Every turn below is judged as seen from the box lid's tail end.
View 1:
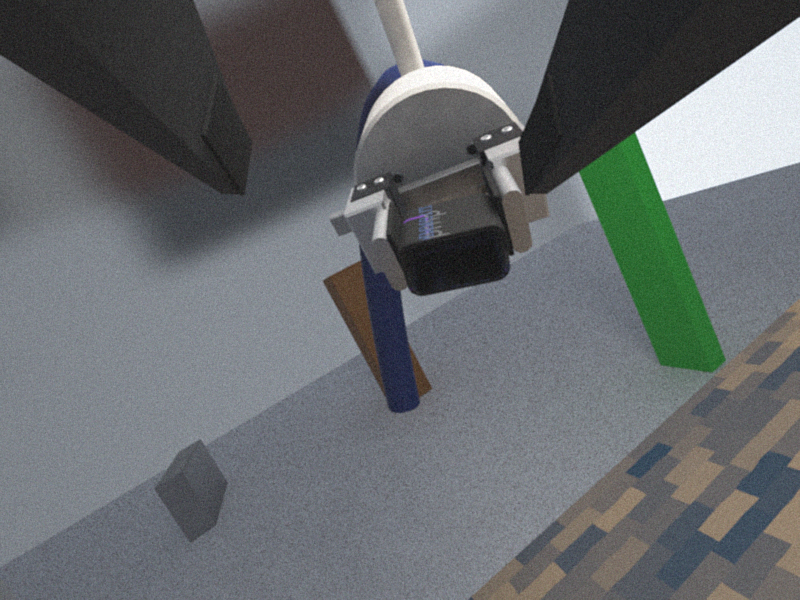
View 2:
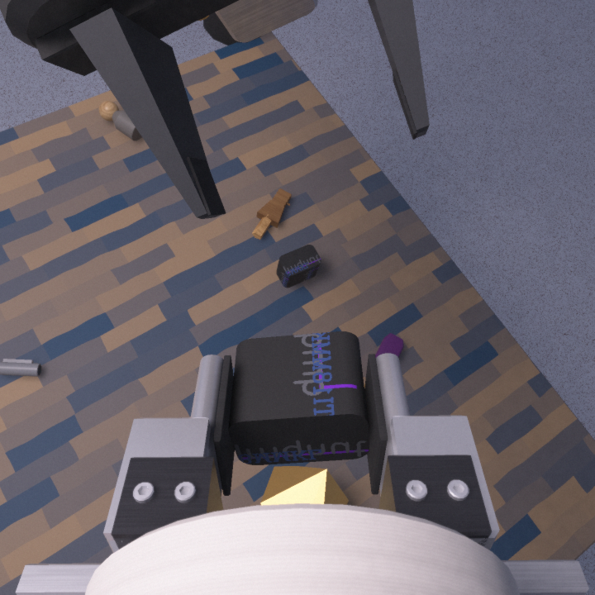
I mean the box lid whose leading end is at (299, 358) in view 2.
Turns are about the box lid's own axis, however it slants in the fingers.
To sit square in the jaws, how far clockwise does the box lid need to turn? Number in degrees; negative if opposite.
6
